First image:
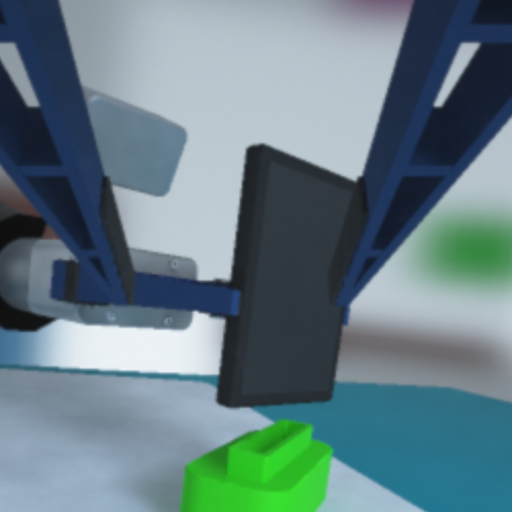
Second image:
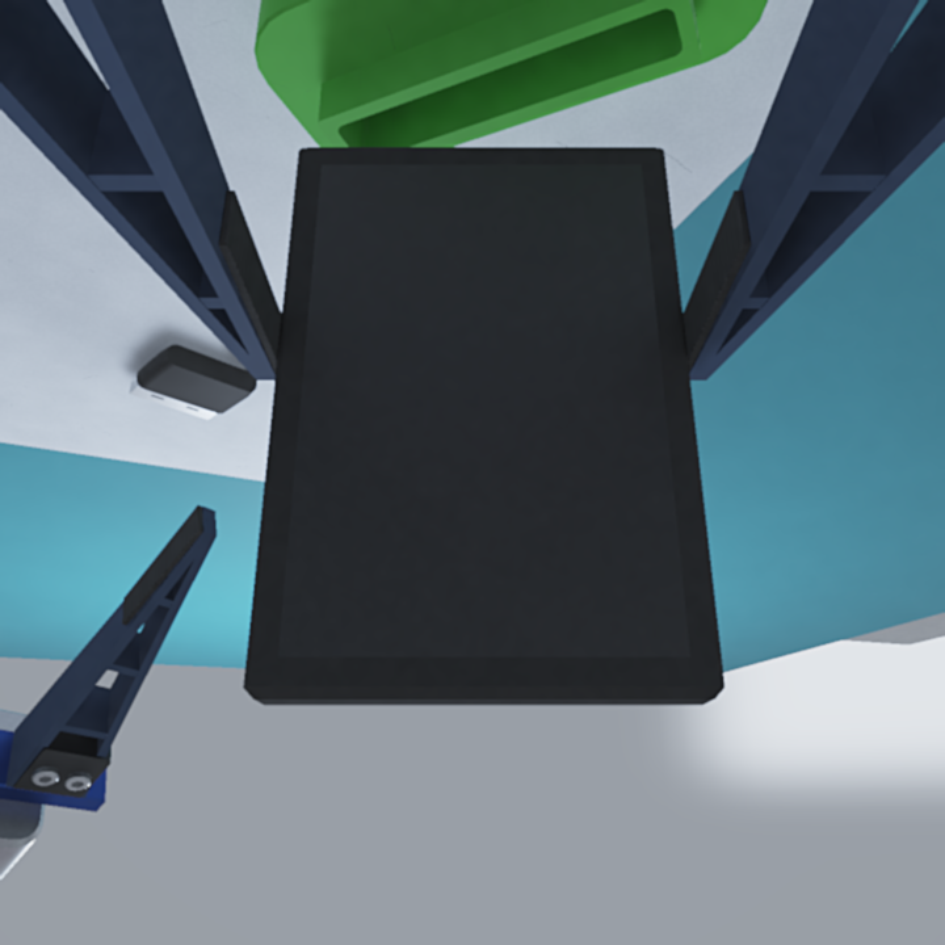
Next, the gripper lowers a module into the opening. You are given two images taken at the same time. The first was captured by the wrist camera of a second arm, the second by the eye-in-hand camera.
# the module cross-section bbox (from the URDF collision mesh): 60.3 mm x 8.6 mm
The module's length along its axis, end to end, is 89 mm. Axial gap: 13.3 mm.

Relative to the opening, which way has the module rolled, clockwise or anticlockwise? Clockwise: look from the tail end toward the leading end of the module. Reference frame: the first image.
clockwise
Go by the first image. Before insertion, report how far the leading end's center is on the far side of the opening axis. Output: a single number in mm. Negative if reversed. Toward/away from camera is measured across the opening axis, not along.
-4
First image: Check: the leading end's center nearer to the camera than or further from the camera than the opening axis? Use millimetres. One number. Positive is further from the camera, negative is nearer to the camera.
-4
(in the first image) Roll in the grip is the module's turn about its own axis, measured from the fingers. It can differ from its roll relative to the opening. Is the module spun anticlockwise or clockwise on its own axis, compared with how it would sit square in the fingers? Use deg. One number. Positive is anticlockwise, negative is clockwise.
0.0
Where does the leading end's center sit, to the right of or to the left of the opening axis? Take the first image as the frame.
left
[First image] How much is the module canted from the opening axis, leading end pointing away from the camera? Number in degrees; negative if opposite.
0.0
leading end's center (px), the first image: (278, 403)
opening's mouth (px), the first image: (275, 434)
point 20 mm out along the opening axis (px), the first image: (282, 385)
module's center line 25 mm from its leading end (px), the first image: (286, 338)
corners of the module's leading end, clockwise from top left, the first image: (218, 404), (317, 398), (328, 401), (230, 408)
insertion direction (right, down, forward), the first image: [-0.12, 0.98, 0.13]
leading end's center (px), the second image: (481, 160)
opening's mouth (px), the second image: (500, 92)
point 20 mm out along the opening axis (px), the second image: (502, 184)
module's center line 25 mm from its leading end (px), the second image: (481, 284)
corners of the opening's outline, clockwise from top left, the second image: (334, 128), (672, 5), (684, 53), (361, 163)
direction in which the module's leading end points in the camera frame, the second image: [0.00, -0.92, 0.38]
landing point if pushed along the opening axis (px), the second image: (480, 100)
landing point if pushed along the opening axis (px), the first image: (273, 436)
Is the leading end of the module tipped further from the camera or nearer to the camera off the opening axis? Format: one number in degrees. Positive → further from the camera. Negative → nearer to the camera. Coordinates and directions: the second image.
0.1
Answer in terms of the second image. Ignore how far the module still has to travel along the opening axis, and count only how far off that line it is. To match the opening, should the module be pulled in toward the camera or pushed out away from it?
Pulled in
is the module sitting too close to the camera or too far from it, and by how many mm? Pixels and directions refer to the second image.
too far from the camera, 2 mm
